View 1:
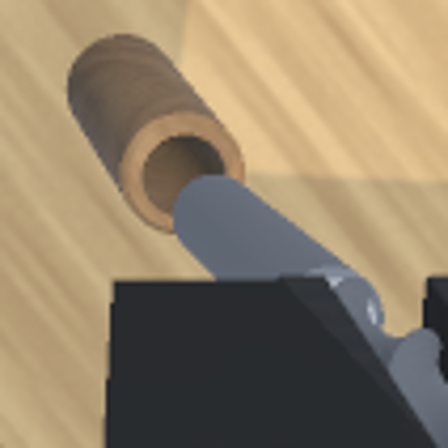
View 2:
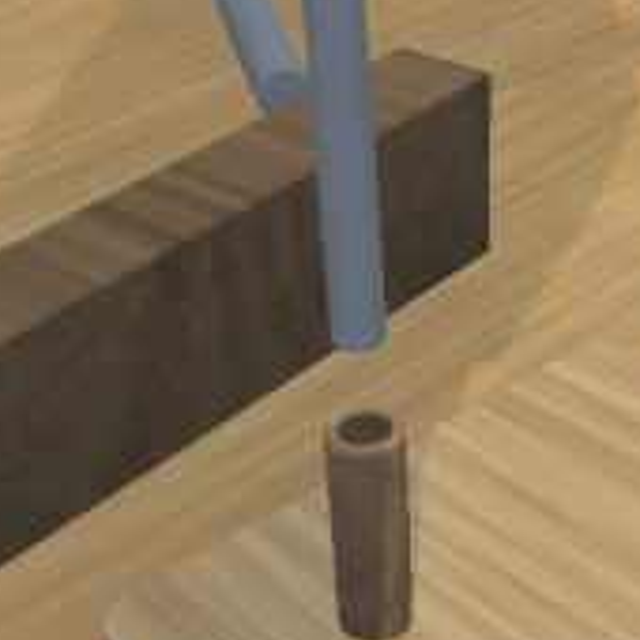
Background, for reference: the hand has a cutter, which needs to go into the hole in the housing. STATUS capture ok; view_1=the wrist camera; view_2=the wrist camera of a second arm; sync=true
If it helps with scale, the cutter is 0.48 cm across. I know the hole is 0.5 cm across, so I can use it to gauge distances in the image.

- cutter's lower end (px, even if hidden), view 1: (213, 215)
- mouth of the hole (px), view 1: (183, 176)
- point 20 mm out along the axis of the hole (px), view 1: (254, 275)
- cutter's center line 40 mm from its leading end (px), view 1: (383, 365)
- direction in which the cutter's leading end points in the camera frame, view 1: [0.03, -0.05, 1.00]
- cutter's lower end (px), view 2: (359, 342)
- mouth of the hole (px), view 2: (364, 429)
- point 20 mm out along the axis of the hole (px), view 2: (352, 225)
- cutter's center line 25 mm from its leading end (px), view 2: (336, 42)
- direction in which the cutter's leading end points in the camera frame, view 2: [0.09, 0.82, 0.56]
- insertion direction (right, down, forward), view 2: [0.07, 0.75, 0.66]
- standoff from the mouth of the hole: 8.9 mm
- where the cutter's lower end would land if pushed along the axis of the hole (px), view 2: (364, 428)
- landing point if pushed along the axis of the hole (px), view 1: (183, 174)
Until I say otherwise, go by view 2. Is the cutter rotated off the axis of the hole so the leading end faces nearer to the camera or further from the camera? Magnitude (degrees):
nearer, 7 deg
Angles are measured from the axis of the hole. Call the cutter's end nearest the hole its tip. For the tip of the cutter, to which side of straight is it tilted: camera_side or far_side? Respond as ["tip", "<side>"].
["tip", "camera_side"]
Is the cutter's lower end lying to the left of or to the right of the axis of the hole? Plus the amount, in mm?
0.0 mm
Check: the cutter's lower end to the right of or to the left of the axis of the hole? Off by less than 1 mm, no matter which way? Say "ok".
ok
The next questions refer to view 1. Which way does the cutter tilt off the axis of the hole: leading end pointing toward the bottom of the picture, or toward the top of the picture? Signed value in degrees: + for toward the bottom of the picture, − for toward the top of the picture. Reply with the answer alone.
7
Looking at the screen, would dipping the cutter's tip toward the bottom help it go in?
No
